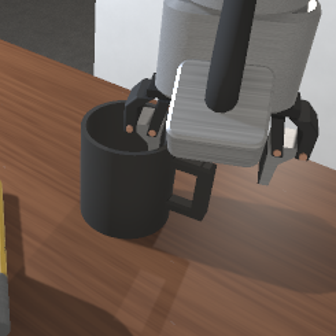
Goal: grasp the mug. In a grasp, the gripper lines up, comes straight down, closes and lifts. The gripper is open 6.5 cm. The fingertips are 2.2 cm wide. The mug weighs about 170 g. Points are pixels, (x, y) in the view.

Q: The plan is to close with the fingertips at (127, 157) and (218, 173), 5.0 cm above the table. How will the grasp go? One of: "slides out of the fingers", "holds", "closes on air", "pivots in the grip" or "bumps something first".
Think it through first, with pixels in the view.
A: Way in: clear.
The fingers overlap it by 2.7 cm from their tips.
Width at the pads: 3.3 cm
Once gripped, the pads press on it about 15° from head-on.
Weight: about 170 g
Center of mass: (134, 177), 3.3 cm horizontally from the middle of where it's gripped
The pads can hold that.
Answer: holds
